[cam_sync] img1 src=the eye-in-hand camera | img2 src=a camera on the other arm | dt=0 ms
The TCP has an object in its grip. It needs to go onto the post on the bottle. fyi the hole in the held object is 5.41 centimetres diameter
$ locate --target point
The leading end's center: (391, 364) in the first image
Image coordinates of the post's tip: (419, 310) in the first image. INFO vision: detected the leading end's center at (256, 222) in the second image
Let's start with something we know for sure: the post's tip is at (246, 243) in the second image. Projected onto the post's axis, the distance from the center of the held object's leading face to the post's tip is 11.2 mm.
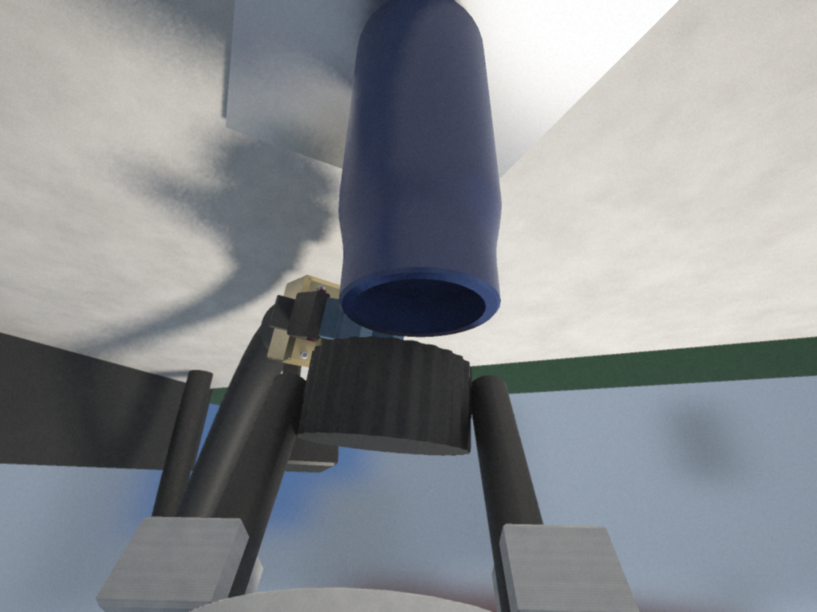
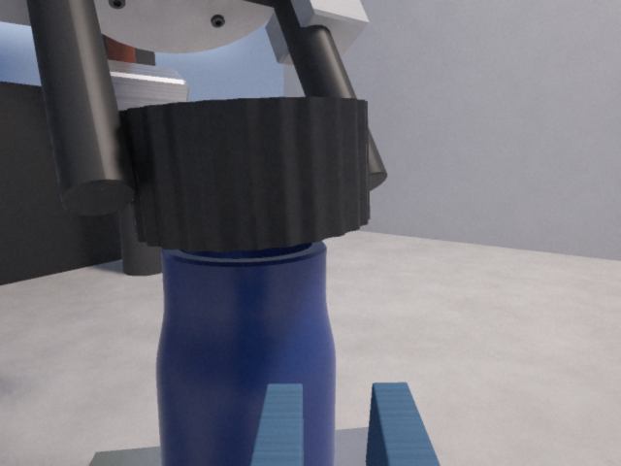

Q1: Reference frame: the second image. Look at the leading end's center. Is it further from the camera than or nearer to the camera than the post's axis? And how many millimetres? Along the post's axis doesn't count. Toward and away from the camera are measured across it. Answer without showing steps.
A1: nearer, 27 mm
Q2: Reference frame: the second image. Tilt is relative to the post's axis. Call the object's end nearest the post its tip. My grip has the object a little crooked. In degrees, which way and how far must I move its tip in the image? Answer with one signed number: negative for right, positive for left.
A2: 3.6°
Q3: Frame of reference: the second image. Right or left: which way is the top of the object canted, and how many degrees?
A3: Left, 3.6 degrees
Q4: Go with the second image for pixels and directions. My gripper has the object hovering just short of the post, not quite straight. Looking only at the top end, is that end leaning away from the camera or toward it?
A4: Toward the camera.
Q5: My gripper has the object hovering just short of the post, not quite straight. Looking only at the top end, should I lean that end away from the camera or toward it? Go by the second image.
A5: Away from the camera.
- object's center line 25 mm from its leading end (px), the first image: (384, 433)
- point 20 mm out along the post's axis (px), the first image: (418, 369)
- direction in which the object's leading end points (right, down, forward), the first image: [0.09, -0.90, 0.44]
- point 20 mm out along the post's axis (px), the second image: (244, 182)
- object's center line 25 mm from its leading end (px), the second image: (248, 125)
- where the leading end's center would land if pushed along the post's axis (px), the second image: (256, 263)
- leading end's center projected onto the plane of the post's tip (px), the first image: (392, 336)
